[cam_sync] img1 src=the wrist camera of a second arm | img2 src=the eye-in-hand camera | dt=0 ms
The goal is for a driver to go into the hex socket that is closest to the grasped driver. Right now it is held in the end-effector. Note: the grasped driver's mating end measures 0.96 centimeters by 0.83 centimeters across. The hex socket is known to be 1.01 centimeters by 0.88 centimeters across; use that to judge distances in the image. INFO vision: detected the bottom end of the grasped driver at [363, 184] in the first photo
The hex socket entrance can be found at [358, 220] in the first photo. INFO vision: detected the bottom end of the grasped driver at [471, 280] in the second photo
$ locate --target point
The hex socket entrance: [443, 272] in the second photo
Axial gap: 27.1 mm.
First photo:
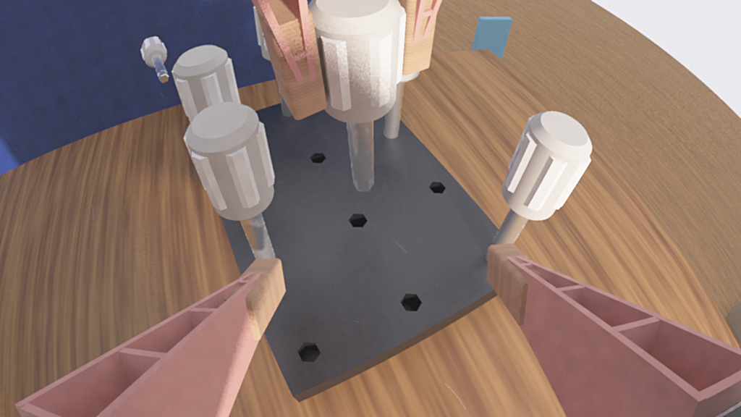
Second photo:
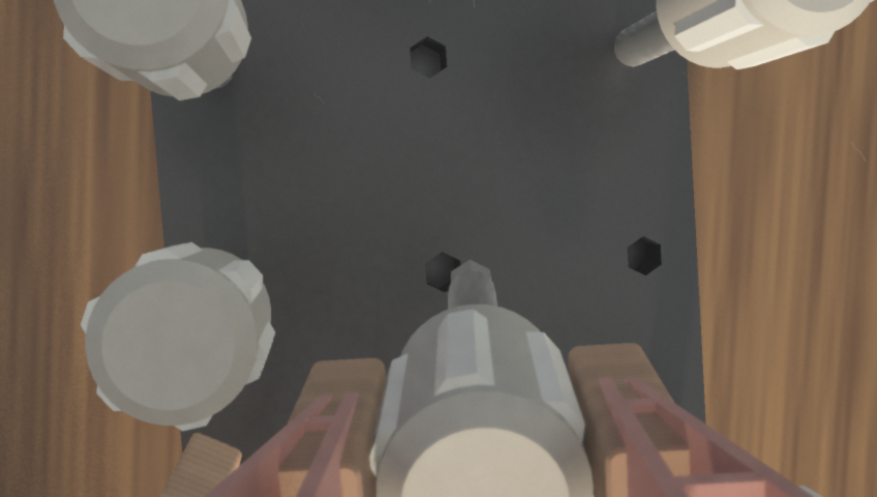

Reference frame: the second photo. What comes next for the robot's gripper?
Swing the driver's tail end 8 deg right and 10 deg up in the image, pivoting on its tip. Move the driver 2.5 mm left. Then slide it straight in.
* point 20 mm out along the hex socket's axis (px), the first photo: [358, 195]
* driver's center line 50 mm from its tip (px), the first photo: [359, 114]
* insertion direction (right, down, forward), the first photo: [-0.04, 0.61, 0.79]
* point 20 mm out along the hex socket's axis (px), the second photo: [455, 279]
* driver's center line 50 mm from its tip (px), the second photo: [476, 360]
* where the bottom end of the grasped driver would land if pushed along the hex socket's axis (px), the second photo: [453, 271]
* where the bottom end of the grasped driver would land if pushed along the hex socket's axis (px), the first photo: [362, 218]
